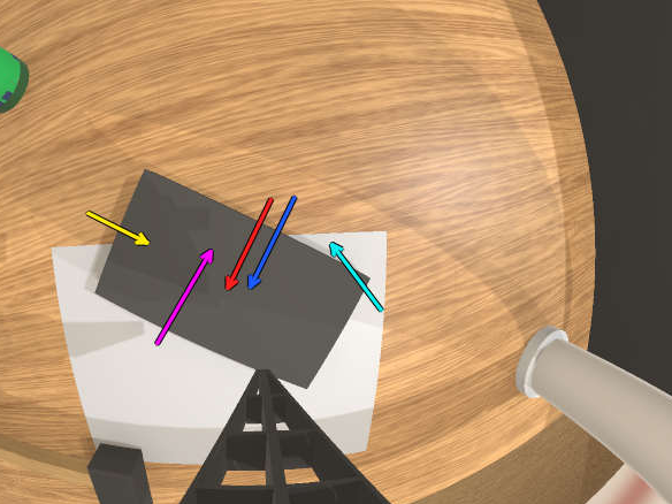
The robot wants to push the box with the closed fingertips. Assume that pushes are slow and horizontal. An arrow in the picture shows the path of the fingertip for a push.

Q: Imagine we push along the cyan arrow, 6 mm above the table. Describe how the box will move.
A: It slides, and turns counterclockwise by about 20° (seen from above).
